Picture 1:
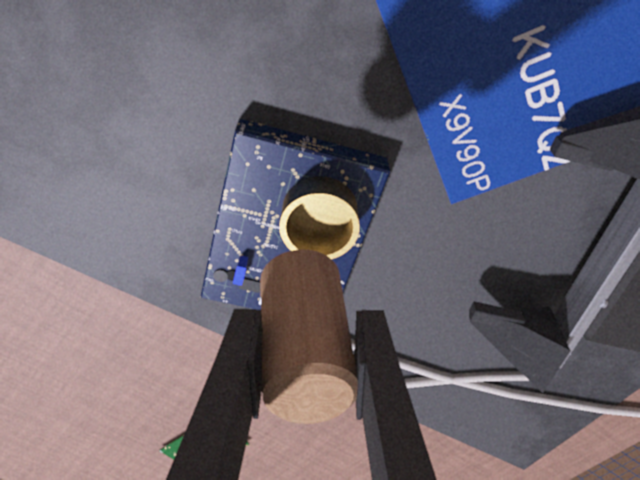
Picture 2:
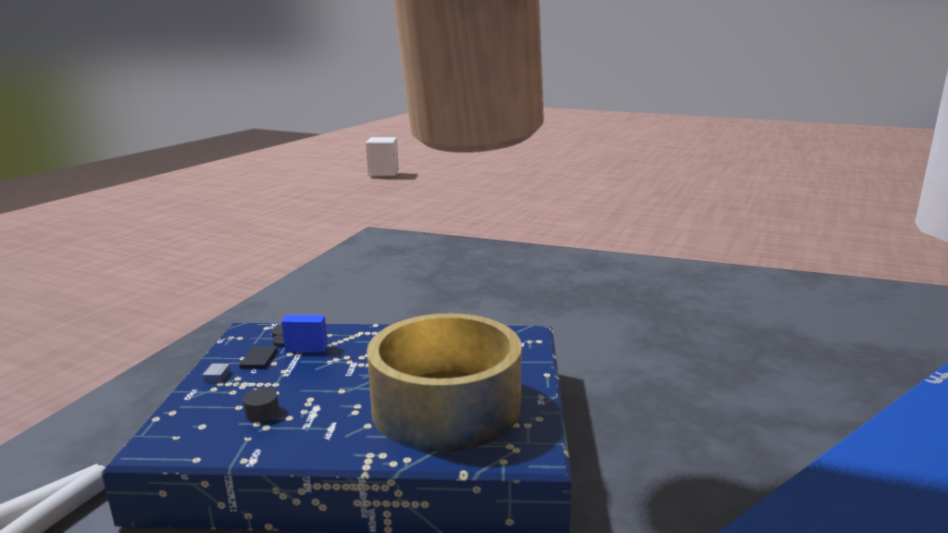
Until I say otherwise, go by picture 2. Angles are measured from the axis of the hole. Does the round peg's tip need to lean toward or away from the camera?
It needs to lean toward the camera.

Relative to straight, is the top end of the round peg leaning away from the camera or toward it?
It leans 7 degrees toward the camera.

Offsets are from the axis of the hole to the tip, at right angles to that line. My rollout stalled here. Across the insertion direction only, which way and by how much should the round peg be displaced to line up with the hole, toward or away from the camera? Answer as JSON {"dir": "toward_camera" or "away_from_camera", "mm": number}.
{"dir": "toward_camera", "mm": 7.7}

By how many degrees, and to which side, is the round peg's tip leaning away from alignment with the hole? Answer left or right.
4 degrees, right

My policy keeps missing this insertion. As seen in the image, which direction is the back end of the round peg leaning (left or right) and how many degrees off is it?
Left, 4 degrees

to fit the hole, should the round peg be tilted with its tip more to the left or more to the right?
left

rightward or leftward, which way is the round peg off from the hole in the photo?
rightward
